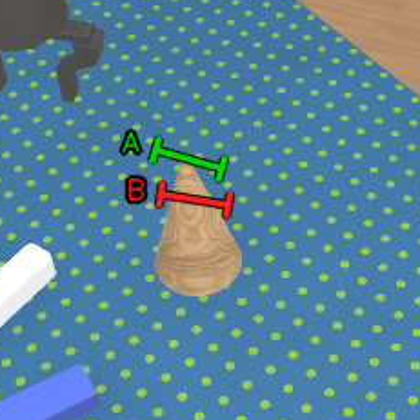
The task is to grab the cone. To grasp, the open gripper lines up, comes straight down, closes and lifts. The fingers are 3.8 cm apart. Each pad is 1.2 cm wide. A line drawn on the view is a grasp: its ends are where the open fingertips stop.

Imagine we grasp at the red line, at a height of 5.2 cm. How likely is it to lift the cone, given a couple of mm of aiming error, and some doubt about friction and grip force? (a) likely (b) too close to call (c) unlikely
a
